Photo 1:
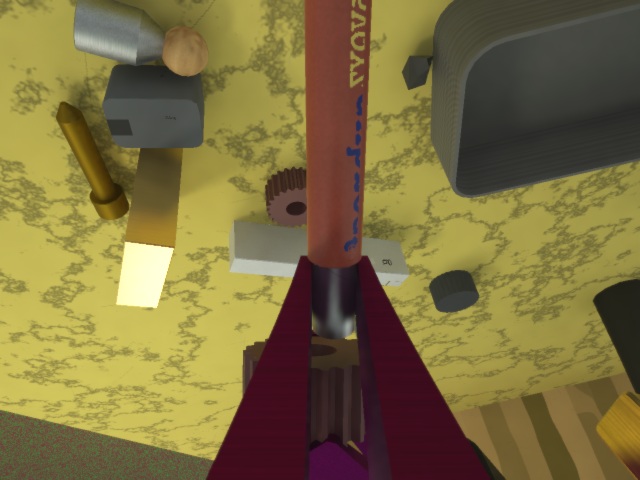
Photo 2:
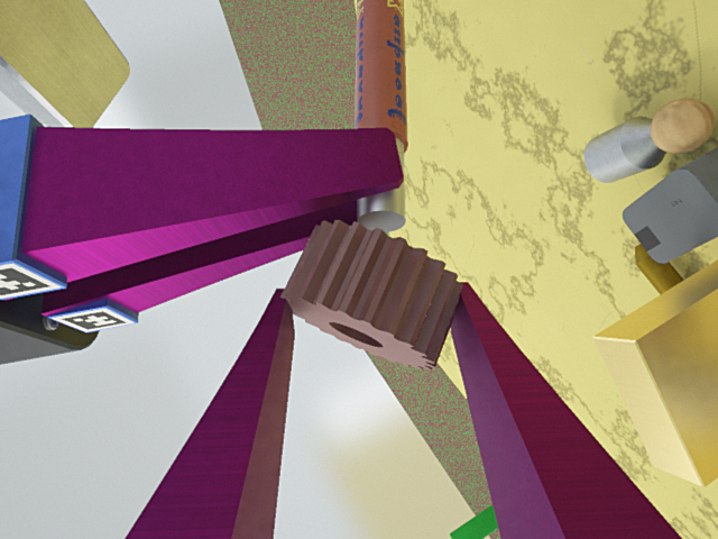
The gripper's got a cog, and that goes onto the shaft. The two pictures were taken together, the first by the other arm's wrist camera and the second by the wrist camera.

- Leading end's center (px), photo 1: [312, 349]
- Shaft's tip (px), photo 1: [333, 326]
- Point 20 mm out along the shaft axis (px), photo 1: [332, 381]
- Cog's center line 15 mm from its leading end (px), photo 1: [312, 399]
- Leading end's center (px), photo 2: [386, 263]
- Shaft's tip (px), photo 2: [381, 222]
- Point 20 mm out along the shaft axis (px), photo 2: [381, 297]
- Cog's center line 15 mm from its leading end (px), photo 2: [363, 316]
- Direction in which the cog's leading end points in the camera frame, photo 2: [0.40, -0.87, 0.28]
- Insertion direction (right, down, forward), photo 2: [0.01, -0.93, 0.36]
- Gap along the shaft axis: 8.9 mm
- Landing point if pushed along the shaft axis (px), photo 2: [386, 232]
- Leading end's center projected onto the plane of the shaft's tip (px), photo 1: [312, 324]

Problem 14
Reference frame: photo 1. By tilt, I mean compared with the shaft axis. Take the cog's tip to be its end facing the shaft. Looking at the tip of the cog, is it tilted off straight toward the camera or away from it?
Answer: Away

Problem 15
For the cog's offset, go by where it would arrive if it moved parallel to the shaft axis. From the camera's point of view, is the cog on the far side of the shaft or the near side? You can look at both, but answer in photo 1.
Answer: The far side

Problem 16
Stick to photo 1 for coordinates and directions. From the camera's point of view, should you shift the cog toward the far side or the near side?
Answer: The near side

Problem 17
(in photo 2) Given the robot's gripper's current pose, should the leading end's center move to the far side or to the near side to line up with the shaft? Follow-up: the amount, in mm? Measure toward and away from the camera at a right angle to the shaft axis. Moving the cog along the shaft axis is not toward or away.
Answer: Near side, 6.0 mm

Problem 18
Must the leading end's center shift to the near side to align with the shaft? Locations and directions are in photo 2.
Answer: Yes

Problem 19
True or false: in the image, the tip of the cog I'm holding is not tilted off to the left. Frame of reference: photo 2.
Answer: True

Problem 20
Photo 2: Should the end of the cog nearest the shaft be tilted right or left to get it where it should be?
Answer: left
